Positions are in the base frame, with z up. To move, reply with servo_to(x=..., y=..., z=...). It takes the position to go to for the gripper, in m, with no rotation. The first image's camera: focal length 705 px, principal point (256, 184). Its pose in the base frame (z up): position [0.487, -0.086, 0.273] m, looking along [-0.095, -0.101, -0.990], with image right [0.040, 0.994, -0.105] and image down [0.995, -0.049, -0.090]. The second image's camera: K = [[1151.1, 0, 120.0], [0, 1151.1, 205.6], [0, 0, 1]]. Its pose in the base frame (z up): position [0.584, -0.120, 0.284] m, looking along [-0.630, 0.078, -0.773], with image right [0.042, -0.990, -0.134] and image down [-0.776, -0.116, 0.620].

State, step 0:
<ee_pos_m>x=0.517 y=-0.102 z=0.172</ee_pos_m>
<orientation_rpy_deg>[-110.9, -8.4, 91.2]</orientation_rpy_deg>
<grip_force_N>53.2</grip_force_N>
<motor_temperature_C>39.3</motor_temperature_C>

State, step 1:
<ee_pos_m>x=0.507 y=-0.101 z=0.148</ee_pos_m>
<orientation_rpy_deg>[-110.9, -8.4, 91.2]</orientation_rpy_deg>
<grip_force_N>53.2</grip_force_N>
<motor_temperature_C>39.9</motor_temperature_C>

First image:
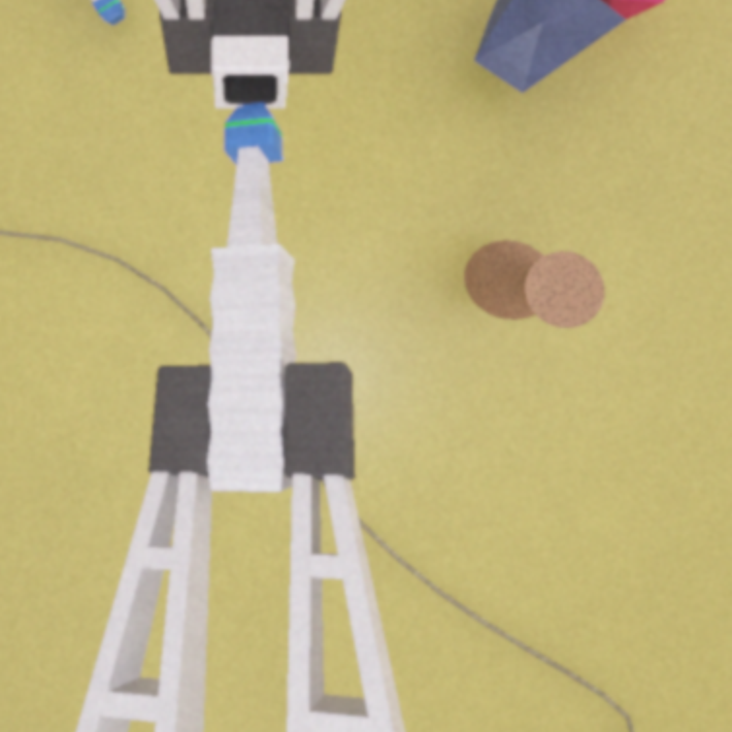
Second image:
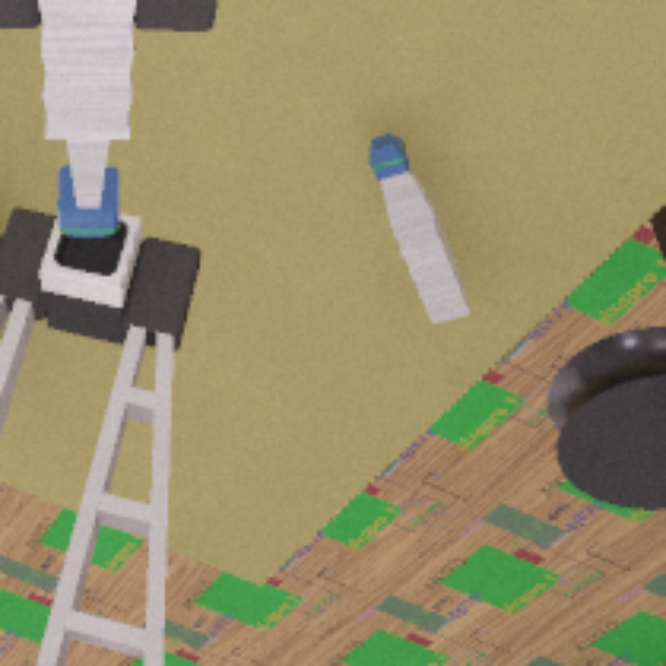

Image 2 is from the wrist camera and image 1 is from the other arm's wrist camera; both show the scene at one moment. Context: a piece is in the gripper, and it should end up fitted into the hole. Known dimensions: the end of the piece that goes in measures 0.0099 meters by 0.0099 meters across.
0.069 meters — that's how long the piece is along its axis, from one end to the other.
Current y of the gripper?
-0.101 m
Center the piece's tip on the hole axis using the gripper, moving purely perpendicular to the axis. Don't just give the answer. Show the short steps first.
Now at x=0.507 y=-0.101 z=0.148
Move by x=0.000 y=-0.001 z=0.001
x: 0.507 + 0.000 = 0.507
y: -0.101 - 0.001 = -0.102
z: 0.148 + 0.001 = 0.149
=> servo_to(x=0.507, y=-0.102, z=0.149)
